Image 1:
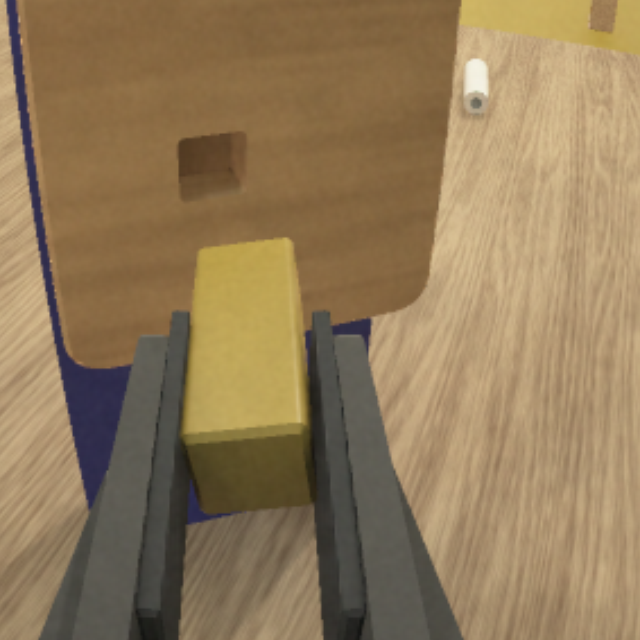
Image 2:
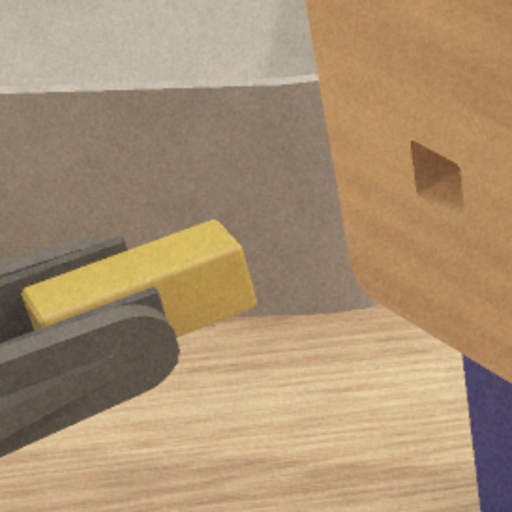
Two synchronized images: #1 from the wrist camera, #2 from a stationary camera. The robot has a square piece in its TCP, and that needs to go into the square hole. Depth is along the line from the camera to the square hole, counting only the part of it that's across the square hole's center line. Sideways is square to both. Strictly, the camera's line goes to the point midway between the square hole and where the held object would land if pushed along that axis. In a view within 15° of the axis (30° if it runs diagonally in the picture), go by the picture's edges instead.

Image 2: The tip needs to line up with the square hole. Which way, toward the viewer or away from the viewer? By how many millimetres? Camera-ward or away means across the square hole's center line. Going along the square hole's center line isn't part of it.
1.1 mm toward
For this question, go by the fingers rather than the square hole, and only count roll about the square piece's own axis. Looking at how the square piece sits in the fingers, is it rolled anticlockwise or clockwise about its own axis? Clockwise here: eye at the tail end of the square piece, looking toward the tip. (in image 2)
Anticlockwise
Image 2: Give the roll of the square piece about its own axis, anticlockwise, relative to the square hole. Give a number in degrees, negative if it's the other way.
9
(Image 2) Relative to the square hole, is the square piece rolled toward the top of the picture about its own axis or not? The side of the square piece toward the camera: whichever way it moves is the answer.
Yes
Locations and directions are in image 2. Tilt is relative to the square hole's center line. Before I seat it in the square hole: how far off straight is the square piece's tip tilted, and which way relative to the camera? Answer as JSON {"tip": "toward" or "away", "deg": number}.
{"tip": "toward", "deg": 13}
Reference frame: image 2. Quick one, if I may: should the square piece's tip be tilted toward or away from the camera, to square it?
Away
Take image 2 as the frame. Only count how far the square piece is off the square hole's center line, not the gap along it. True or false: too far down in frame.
False
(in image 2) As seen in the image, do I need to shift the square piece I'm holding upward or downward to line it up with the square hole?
downward
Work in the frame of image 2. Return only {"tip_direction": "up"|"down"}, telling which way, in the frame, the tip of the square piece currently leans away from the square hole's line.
{"tip_direction": "down"}
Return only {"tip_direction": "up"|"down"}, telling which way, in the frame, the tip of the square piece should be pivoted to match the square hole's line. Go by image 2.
{"tip_direction": "up"}
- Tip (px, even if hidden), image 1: (251, 279)
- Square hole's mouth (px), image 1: (213, 167)
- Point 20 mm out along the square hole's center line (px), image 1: (258, 241)
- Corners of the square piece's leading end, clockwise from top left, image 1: (203, 249), (286, 239), (296, 306), (217, 316)
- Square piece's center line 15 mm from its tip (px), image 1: (251, 379)
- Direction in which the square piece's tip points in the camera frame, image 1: [0.00, -0.49, 0.87]
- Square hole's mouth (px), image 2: (437, 180)
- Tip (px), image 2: (237, 261)
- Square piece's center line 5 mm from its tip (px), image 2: (201, 275)
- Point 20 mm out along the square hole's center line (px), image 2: (329, 251)
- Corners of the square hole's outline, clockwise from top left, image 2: (409, 138), (459, 165), (465, 222), (417, 195)
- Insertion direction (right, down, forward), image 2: [0.65, -0.55, 0.52]
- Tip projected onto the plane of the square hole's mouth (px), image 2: (413, 150)
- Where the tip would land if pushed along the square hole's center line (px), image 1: (180, 151)
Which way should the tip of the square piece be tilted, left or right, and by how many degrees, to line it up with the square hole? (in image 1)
Left, 16 degrees
